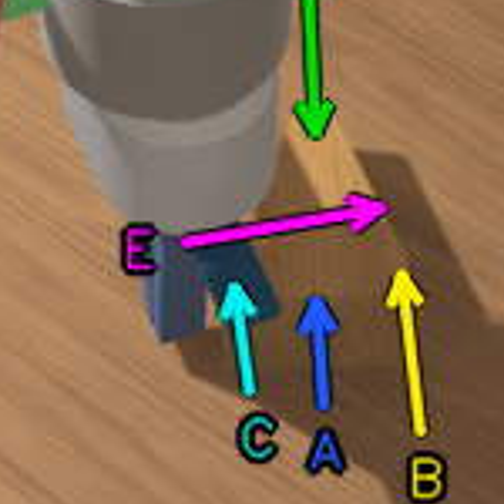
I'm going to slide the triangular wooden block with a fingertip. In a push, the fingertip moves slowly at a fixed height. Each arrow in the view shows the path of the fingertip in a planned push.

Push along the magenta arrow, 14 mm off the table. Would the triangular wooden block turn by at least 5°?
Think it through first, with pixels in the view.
The push goes from (186, 242) to (379, 208).
In the view, it goes mostly right.
The center of mass is at (316, 254). Projected to the push's height, it's at (316, 265).
The push's line passes above the center of mass.
Pushing right, above the center of mass, turns it clockwise.
Answer: Yes.
